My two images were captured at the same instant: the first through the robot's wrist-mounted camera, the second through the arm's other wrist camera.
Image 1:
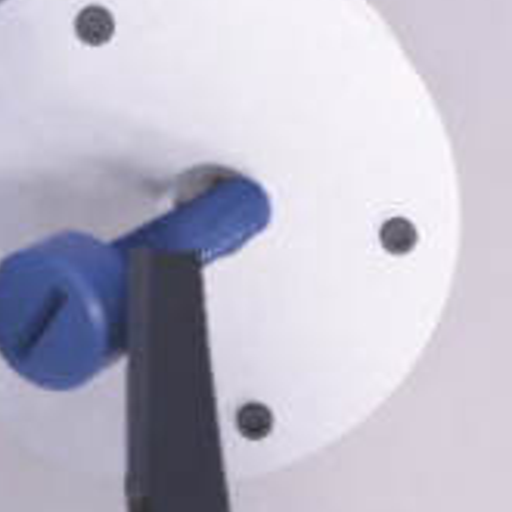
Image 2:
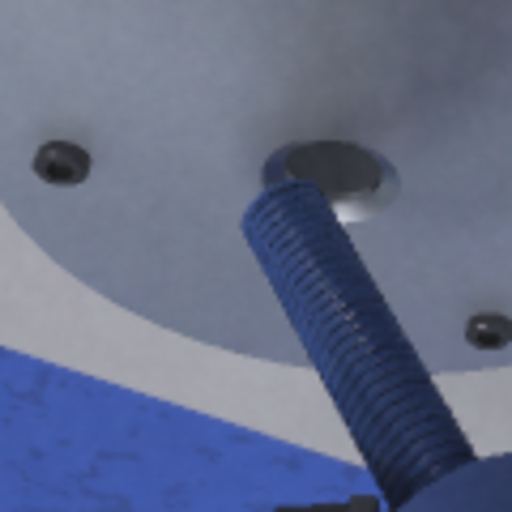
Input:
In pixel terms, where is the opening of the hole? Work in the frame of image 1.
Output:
(209, 212)
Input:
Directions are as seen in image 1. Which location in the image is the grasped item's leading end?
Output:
(245, 205)
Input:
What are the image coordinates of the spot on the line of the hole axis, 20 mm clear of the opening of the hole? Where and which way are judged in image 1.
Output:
(211, 265)
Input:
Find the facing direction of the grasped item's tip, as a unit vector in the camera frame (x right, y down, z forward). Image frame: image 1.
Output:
[0.48, -0.26, 0.84]
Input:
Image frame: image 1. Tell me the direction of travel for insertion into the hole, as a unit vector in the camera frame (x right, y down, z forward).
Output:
[-0.04, -0.27, 0.96]
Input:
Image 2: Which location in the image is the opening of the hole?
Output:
(331, 181)
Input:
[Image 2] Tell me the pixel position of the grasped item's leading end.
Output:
(281, 208)
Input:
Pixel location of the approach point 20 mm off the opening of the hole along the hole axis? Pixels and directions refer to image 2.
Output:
(299, 376)
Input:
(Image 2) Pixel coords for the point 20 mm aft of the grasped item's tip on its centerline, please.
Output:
(373, 373)
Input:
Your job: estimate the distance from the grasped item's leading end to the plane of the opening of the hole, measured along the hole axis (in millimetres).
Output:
2
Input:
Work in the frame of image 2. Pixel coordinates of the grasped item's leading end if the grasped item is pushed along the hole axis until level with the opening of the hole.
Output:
(284, 191)
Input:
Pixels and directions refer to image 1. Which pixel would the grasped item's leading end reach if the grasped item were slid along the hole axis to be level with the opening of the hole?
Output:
(245, 200)
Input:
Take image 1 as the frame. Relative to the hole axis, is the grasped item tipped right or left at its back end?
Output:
left
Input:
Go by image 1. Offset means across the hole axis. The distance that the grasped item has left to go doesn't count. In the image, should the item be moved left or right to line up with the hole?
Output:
Left
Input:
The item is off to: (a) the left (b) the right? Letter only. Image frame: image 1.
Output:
b
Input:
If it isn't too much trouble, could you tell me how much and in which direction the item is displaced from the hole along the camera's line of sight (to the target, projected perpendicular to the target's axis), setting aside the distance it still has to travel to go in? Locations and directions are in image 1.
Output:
1 mm toward the camera
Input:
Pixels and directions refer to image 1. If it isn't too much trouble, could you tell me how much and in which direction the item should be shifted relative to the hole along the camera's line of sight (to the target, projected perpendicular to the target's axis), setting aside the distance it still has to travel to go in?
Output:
1 mm away from the camera
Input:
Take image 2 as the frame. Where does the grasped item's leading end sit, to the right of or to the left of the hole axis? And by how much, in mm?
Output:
4 mm left
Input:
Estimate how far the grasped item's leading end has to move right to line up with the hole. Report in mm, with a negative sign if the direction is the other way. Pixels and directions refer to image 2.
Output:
4
